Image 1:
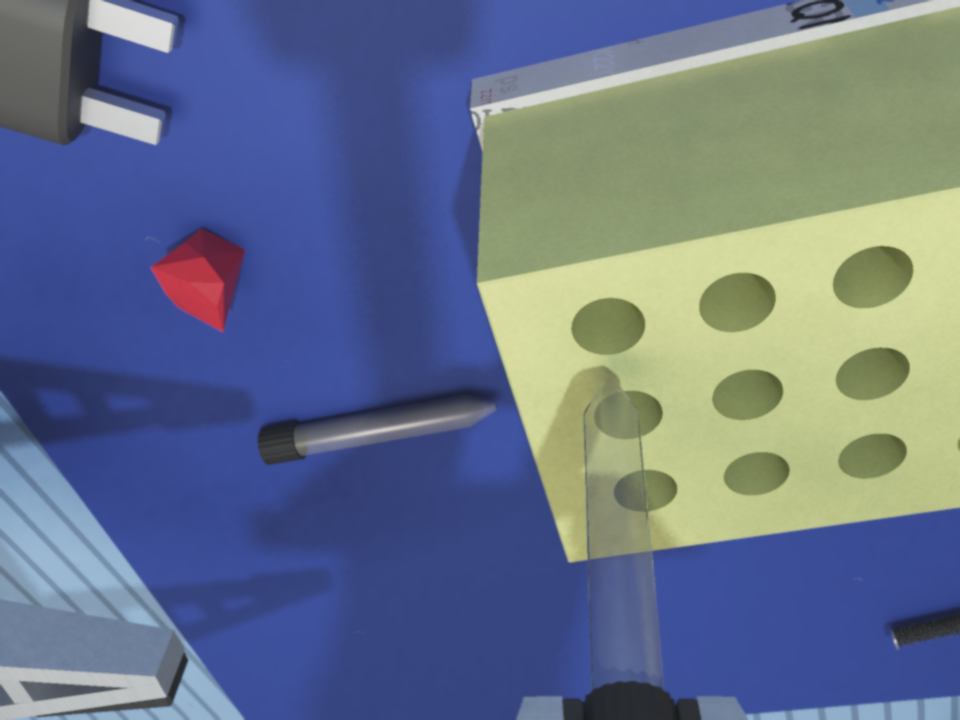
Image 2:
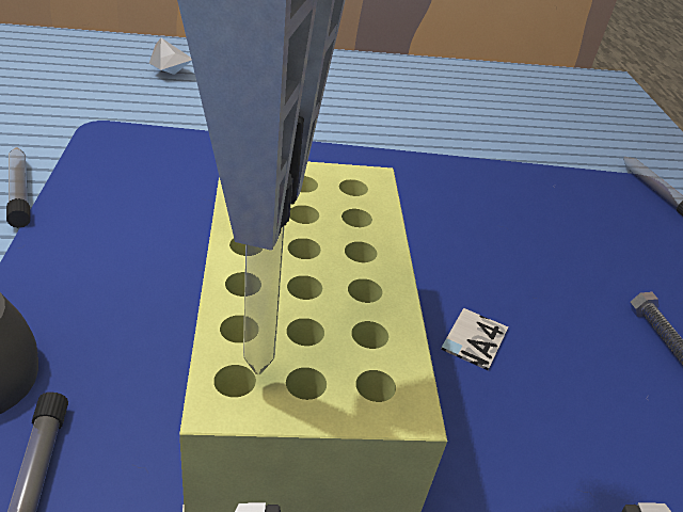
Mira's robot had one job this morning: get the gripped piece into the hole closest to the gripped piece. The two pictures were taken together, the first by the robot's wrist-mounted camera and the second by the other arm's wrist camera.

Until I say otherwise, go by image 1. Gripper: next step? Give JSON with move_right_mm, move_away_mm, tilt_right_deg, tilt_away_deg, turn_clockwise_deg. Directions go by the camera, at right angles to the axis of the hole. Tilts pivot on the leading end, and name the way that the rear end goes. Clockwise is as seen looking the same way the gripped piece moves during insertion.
{"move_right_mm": 0.9, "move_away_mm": -6.9, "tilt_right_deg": 2, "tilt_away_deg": 0, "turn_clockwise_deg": 0}

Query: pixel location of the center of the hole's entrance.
(608, 327)

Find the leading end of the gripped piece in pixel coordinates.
(609, 382)

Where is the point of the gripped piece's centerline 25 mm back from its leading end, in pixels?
(616, 495)

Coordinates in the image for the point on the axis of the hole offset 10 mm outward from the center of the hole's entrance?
(613, 366)

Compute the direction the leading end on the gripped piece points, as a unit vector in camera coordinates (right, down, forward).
[0.06, -0.66, 0.75]

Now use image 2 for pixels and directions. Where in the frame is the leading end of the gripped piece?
(258, 371)

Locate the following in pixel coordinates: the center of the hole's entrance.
(234, 380)

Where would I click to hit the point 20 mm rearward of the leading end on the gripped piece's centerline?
(260, 326)

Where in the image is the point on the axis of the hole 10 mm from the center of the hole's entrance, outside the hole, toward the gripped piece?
(235, 358)

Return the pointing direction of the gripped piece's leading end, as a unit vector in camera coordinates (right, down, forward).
[-0.12, 0.73, 0.67]

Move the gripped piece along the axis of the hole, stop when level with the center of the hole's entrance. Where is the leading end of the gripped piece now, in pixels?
(257, 385)

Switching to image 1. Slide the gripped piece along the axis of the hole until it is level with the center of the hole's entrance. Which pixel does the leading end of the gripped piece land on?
(606, 358)
